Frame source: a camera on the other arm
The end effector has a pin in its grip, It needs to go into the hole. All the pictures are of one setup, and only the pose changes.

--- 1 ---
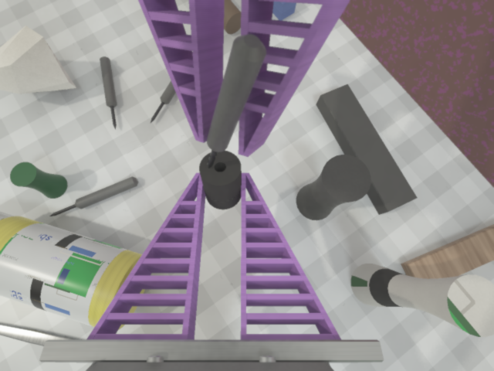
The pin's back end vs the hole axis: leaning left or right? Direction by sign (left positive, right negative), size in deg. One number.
-13

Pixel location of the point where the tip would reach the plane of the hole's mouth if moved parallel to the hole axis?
(208, 168)

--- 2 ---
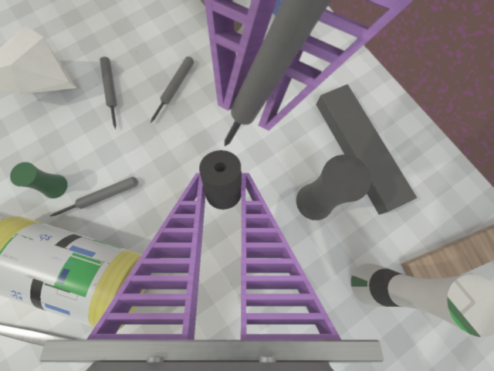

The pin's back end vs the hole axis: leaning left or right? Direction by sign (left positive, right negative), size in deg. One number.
-17

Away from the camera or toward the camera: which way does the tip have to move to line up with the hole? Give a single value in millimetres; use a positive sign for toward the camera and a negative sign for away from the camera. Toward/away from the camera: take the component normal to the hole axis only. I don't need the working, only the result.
-2

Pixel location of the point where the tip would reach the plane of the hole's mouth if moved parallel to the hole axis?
(227, 170)

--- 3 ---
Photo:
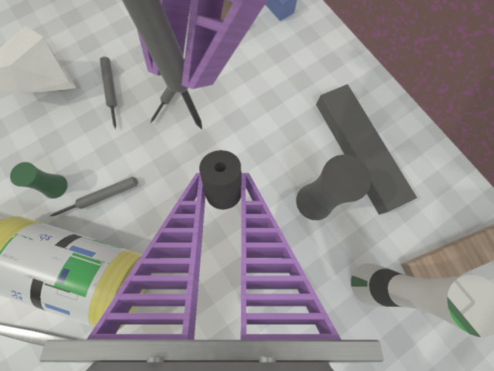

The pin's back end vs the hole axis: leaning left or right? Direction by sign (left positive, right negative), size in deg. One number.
10

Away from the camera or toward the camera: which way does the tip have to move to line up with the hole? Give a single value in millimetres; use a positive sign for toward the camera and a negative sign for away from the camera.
4

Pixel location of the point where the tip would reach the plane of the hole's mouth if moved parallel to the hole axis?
(208, 161)

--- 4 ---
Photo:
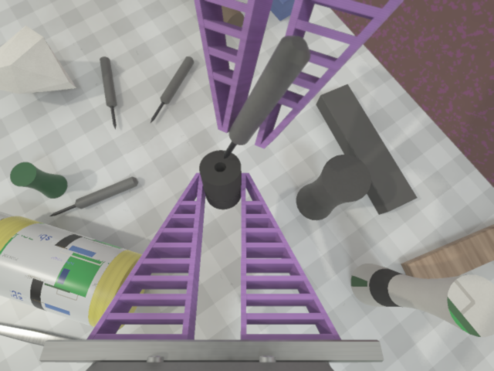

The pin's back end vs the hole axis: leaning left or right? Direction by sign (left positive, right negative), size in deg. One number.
-17

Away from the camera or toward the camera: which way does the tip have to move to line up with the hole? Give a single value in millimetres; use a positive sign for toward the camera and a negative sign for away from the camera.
3

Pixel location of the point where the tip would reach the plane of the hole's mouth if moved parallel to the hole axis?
(224, 161)

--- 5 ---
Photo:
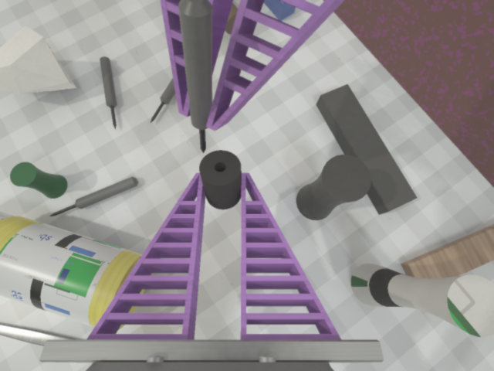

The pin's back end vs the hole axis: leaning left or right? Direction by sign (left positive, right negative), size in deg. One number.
-5

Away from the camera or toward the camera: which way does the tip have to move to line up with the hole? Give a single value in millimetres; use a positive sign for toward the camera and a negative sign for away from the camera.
8

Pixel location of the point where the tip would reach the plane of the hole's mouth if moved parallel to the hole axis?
(203, 154)

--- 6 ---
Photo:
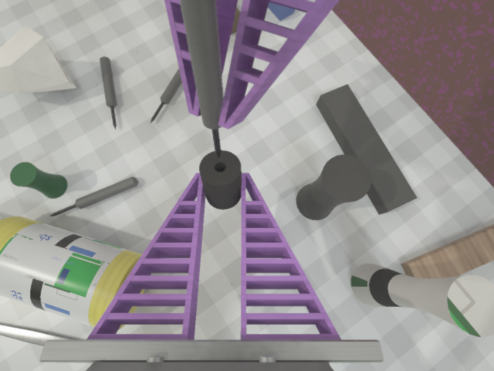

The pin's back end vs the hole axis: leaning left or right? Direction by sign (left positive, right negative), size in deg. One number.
0

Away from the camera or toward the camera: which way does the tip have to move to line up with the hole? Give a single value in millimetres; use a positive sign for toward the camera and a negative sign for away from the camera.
0

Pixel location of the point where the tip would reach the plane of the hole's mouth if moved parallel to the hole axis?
(220, 167)
